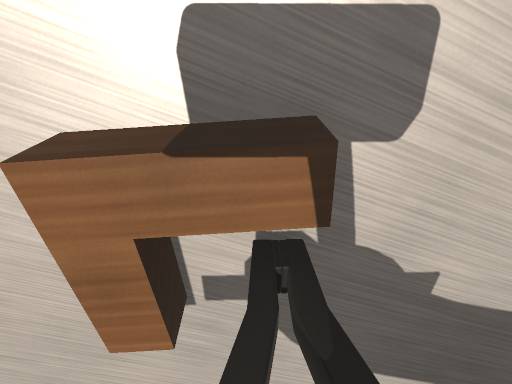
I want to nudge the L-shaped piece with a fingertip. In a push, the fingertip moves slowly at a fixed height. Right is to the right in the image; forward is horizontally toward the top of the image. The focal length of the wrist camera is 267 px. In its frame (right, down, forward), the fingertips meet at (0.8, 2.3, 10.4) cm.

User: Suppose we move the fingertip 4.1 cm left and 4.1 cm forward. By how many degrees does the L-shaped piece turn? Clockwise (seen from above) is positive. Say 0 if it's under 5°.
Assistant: -30

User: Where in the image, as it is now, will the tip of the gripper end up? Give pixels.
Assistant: (150, 155)

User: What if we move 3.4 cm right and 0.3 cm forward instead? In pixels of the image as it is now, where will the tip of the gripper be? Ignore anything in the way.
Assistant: (366, 245)

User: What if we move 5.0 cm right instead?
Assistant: (405, 250)

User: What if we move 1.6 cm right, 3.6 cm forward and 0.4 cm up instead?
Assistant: (333, 171)

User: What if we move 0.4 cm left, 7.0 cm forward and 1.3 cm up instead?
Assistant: (276, 48)
